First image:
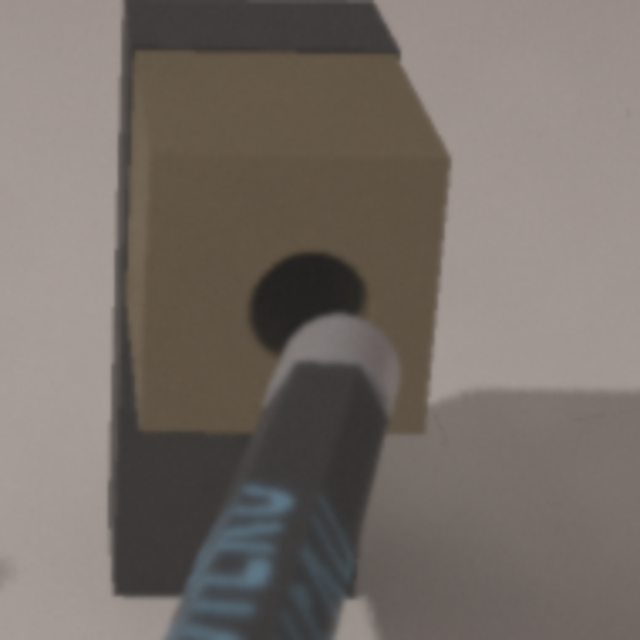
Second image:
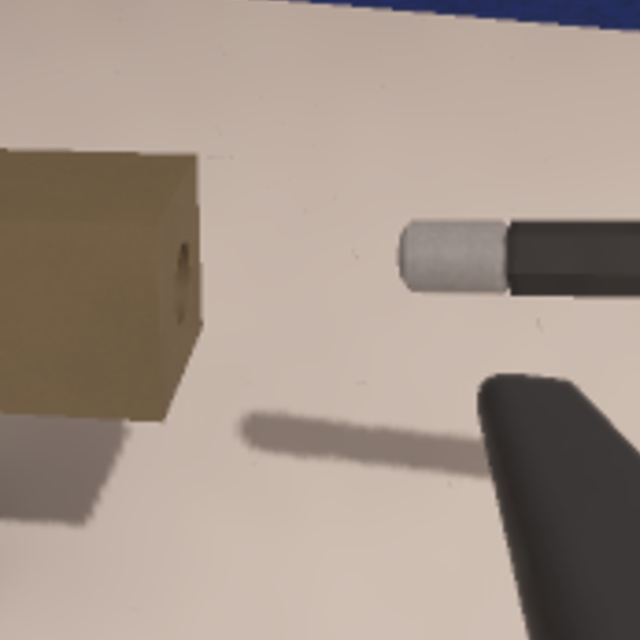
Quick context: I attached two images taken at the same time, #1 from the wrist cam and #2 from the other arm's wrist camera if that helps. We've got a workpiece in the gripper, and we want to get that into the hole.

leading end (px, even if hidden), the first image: (340,370)
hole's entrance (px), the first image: (310,310)
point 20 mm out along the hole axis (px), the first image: (336,400)
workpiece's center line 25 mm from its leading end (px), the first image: (307,467)
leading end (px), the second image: (405,256)
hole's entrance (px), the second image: (184,283)
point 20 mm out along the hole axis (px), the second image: (346,290)
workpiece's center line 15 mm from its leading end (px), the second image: (533,257)
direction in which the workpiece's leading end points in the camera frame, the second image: [-0.93, 0.04, 0.36]
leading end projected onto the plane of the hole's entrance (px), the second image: (181,247)
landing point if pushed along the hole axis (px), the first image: (304,251)
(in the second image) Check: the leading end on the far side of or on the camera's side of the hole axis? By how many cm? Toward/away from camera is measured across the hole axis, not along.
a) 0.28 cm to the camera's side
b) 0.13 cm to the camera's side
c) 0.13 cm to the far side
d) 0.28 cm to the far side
a
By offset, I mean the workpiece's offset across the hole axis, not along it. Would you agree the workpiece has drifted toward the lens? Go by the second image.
Yes
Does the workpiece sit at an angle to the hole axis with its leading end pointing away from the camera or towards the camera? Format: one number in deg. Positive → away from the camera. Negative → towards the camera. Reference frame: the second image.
13.3
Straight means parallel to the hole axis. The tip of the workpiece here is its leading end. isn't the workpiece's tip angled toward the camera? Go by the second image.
no
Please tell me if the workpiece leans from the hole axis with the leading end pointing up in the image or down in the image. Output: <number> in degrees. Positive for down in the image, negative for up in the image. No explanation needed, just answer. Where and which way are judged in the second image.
1.2
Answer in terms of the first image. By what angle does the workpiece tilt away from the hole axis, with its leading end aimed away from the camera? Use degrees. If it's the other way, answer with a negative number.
10.1
